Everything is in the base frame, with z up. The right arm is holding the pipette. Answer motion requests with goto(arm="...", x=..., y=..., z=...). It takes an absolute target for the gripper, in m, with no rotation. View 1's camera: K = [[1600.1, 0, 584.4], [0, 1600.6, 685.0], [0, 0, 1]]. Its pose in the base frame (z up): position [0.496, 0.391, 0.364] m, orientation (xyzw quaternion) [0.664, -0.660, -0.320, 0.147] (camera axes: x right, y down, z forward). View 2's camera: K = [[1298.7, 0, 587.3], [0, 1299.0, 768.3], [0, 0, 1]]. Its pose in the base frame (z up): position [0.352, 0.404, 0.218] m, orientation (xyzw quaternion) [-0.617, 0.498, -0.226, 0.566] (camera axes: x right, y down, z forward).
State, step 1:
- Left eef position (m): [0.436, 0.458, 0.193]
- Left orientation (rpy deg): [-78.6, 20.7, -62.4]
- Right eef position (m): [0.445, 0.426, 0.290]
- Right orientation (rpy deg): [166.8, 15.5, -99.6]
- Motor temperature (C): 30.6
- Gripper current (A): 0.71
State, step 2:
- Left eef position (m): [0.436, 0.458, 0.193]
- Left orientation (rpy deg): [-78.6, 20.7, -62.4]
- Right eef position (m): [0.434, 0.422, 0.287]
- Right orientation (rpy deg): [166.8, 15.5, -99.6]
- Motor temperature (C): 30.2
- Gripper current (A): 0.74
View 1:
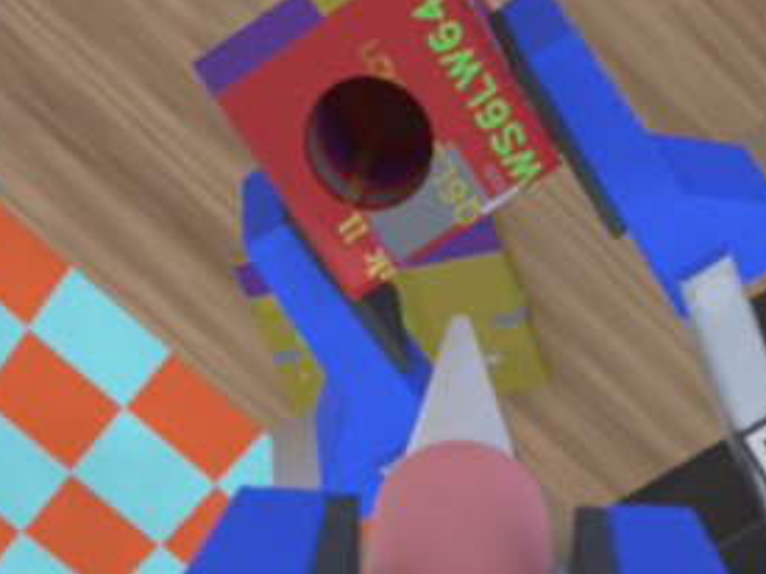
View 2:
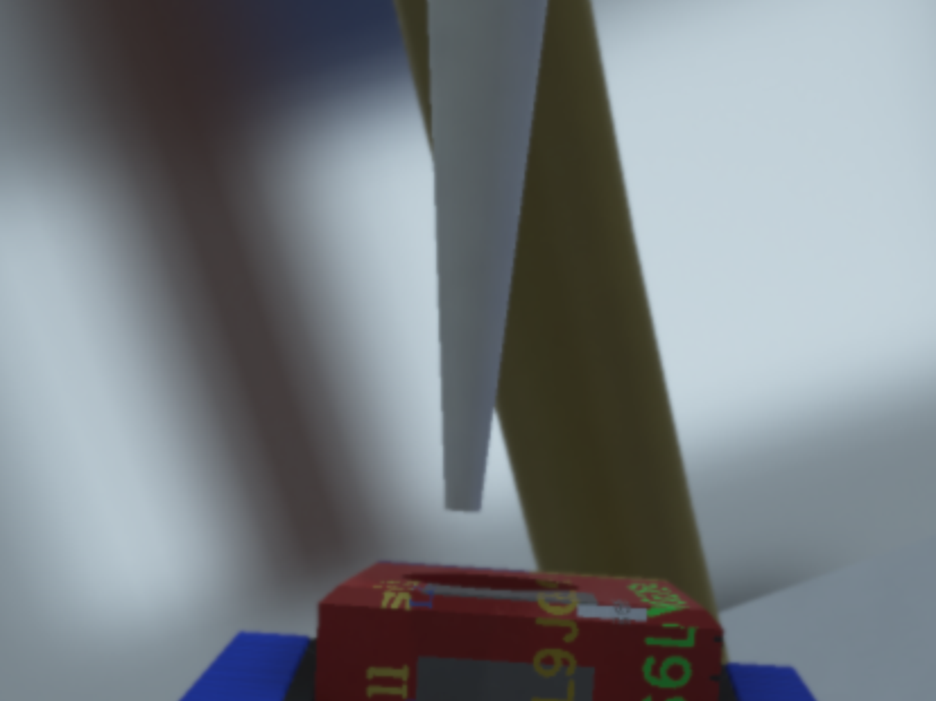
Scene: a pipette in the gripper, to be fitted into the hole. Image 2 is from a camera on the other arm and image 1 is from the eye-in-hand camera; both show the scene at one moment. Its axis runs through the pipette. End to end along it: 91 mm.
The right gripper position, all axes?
[0.434, 0.422, 0.287]
